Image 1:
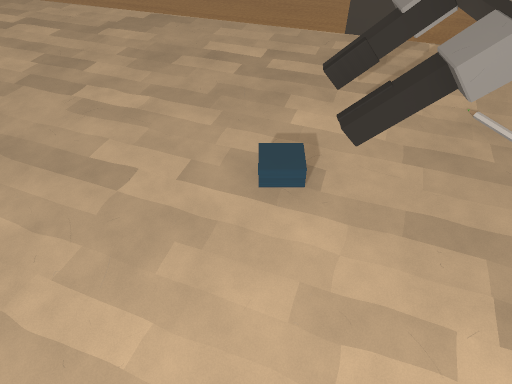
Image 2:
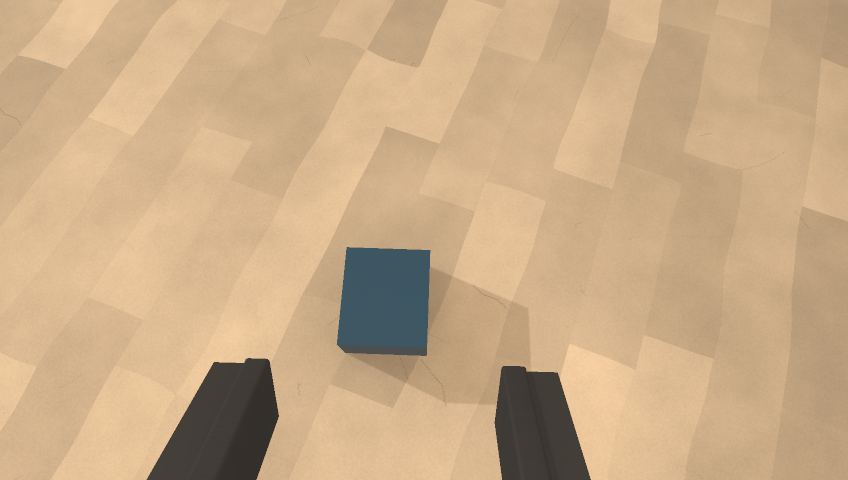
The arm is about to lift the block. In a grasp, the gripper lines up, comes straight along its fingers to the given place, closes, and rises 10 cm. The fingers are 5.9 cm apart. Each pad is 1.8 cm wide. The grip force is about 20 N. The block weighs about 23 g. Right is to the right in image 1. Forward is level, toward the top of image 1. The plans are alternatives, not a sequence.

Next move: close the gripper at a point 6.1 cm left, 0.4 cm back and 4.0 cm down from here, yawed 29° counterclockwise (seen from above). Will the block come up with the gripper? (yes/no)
no

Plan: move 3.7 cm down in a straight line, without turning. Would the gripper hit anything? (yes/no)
no

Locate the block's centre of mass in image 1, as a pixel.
(281, 164)
